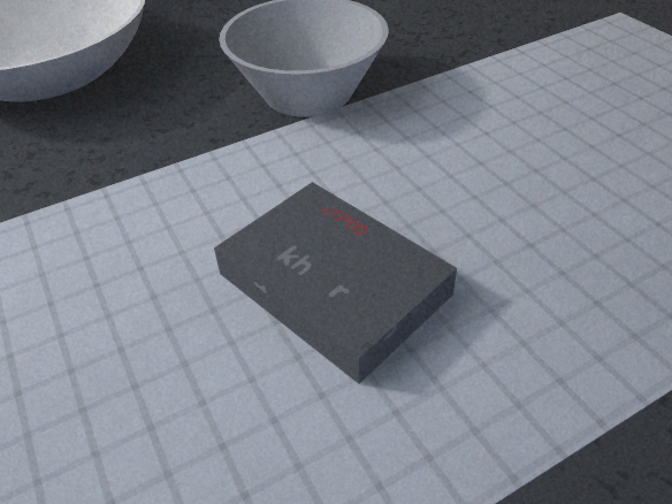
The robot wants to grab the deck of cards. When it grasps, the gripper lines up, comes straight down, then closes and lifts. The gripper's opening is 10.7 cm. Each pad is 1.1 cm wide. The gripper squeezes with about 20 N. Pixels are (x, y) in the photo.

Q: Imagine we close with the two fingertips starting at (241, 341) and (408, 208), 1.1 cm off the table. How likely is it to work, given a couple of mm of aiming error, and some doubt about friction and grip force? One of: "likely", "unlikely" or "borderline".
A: likely
